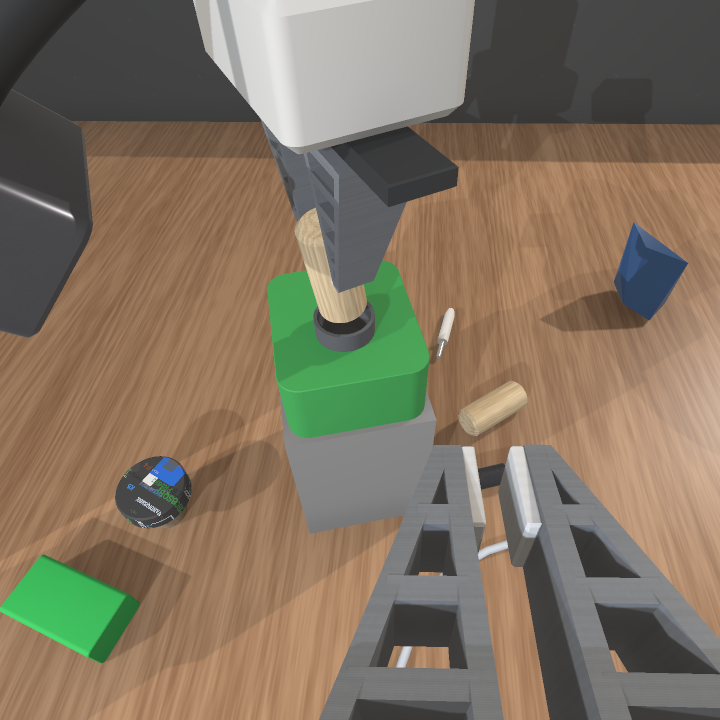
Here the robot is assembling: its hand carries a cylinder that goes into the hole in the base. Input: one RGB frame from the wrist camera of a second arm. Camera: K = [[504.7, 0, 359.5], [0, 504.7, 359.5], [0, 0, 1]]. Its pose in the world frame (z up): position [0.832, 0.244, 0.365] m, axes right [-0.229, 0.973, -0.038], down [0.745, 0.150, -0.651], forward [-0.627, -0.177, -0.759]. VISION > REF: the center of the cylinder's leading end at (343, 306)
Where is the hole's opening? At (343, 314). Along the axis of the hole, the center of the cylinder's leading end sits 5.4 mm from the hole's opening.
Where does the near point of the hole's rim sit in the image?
(345, 333)

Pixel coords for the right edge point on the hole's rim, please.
(369, 312)

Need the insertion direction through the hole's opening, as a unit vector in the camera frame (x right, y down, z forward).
[0.04, 0.65, 0.76]

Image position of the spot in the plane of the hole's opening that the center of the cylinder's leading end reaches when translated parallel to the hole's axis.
(344, 314)

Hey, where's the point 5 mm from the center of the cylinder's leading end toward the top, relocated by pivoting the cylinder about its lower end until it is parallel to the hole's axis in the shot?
(342, 298)

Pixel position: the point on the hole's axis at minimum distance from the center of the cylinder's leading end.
(343, 306)

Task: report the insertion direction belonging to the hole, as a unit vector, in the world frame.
[0.00, 0.00, -1.00]

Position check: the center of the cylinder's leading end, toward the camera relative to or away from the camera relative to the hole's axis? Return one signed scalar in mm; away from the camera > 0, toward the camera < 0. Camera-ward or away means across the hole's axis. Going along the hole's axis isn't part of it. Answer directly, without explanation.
0

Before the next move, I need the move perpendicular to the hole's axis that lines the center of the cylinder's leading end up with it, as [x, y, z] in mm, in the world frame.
[0.2, 0.0, 0.0]

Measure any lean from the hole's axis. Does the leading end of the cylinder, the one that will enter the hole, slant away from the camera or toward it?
away

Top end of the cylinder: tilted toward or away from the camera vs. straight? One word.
toward

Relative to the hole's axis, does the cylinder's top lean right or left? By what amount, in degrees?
Left, 6.0°
